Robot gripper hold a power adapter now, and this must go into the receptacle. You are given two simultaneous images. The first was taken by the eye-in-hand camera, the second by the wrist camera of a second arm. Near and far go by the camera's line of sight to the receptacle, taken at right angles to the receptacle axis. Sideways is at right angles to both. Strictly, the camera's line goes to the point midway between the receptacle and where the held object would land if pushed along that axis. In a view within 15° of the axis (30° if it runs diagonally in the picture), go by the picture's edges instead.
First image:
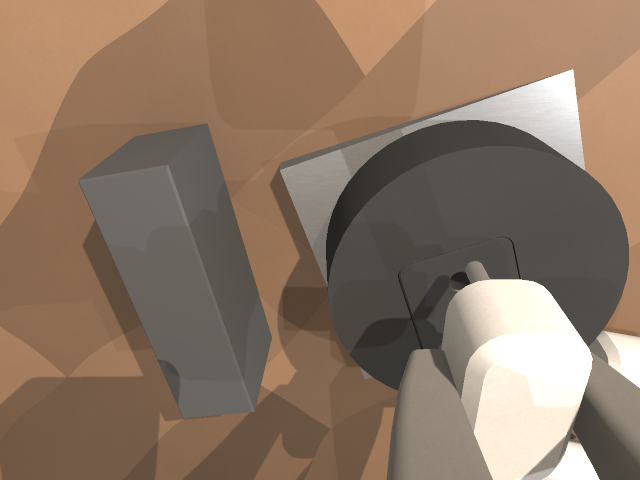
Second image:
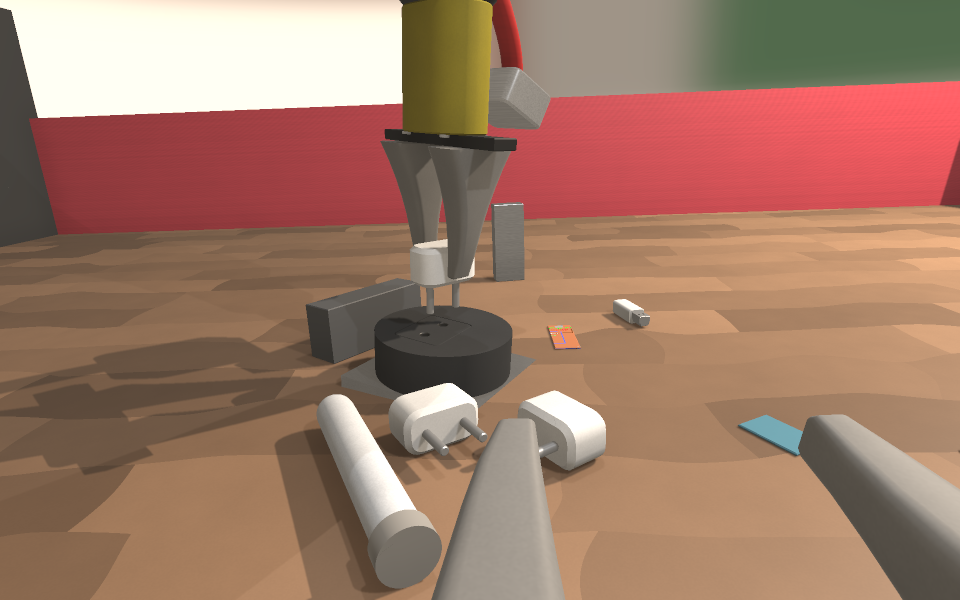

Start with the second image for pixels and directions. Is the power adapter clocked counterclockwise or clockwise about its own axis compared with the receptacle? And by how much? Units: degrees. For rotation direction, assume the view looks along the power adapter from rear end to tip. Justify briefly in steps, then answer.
Across its tip, its midline runs from (427,314) to (458,306)
Matched to the receptacle, that would run from (432,315) to (453,305)
So it's rolled about 19° clockwise
Answer: 19° clockwise
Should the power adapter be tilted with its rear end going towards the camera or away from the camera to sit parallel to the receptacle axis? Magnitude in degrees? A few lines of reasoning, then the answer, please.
If it were straight, the power adapter would be seen about 70° from end-on
It's seen about 71° from end-on
Its rear end leans 71 - 70 = 1° away from the camera, so its tip points towards the camera
Answer: 1° towards
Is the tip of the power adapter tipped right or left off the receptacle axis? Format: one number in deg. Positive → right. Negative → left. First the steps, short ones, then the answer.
Tip at (443,310)
30 mm back along its center line: (442,261)
If it were straight, that would be at (444,261)
The difference has a component of 1.3 px left
At about 1.73 px/mm, that's 1.3 / 1.73 = 0.8 mm
Its rear end leans asin(0.8 / 30) = 2° that way, so its tip points right
Answer: 2
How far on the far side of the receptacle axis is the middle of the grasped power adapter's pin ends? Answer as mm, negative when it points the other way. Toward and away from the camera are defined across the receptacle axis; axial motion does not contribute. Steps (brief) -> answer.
The second image: tip at (443,310), receptacle at (434,329)
The first image: tip at (468,299), receptacle at (467,309)
Let g be the gap along the axis, d the offset away from the second image's camera, and s the offset to the right in the second image
s ≈ 5.3 mm
In the second image it looks 11.5 mm out along the axis: 0.93 g + 0.37 d = 11.5
In the first image it looks -2.1 mm out along the axis: 0.62 g - 0.71 d - 0.34 s = -2.1
Solving: g = 9.1 mm, d = 8.3 mm
Answer: 8.3
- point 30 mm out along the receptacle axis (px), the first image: (503,385)
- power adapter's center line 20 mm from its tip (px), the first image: (490,351)
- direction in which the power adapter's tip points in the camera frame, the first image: [0.01, -0.46, 0.89]
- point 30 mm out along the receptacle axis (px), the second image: (434,280)
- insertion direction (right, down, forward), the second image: [-0.04, 0.95, 0.32]
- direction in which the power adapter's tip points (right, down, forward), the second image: [-0.01, 0.95, 0.31]
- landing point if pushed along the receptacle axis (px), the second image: (443,324)
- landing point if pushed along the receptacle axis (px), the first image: (459,281)
